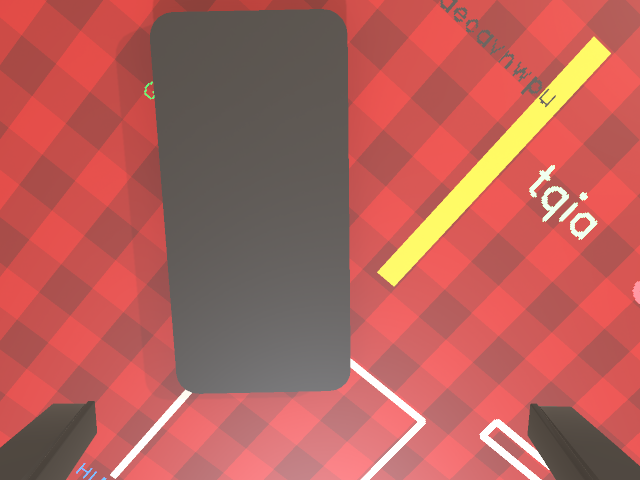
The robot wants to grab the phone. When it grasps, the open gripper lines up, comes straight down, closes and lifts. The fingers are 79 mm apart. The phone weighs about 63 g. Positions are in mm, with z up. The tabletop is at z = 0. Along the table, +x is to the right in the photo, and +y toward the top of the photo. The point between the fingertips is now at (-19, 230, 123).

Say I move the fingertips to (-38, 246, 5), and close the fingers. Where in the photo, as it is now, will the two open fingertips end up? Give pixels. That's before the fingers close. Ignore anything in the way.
(156, 212) and (370, 214)

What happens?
It's held firmly, and lifts cleanly.
